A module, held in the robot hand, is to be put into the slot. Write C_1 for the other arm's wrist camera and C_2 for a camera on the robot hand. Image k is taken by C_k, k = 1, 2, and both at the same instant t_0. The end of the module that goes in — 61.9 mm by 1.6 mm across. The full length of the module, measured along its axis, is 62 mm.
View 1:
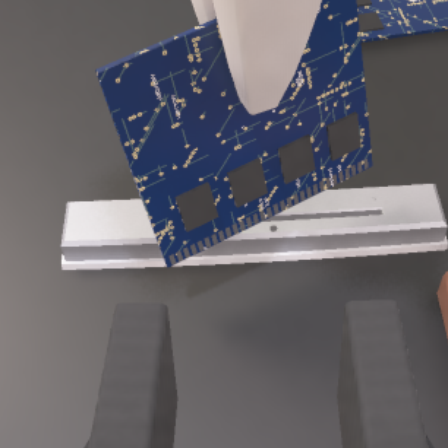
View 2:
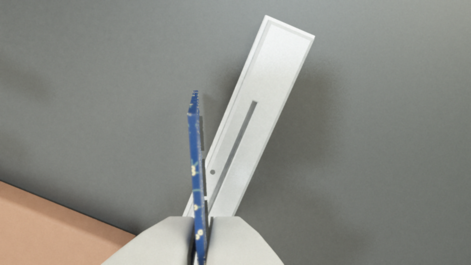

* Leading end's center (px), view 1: [272, 214]
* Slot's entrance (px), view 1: [272, 217]
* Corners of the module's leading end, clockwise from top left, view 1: [169, 262], [366, 165], [369, 168], [171, 266]
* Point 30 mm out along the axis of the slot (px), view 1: [272, 138]
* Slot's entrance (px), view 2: [223, 175]
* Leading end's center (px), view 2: [201, 178]
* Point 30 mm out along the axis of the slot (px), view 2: [219, 214]
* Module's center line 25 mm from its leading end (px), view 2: [201, 202]
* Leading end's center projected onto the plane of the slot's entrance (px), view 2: [203, 167]
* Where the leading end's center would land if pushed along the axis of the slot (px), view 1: [272, 239]
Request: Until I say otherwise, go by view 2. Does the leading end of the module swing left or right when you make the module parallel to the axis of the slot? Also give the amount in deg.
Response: 4° right
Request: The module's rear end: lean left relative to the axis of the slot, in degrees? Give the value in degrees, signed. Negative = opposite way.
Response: -4
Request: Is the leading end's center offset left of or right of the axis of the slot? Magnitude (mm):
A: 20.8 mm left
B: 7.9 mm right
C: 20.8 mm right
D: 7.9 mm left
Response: D
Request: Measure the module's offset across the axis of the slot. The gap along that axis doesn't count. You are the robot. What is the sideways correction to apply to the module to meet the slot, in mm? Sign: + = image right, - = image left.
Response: +7.9 mm
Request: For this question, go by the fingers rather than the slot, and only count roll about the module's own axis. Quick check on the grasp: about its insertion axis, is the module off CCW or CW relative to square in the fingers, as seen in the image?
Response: CCW
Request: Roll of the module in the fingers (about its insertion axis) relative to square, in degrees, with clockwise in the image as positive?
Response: -3°
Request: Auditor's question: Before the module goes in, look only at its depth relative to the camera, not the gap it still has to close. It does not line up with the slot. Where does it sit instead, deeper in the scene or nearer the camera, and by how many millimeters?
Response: Nearer the camera, 2.3 mm
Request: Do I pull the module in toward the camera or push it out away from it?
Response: Push it out away from the camera, 2.3 mm.
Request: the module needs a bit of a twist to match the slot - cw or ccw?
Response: cw
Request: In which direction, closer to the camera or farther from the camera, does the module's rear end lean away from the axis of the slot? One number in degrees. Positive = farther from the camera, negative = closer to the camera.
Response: -8
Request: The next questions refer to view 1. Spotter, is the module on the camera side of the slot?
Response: Yes
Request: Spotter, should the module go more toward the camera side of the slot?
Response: No
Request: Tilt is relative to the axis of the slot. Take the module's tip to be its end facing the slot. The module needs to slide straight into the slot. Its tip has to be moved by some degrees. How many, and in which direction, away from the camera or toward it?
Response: 2 degrees, away from the camera.
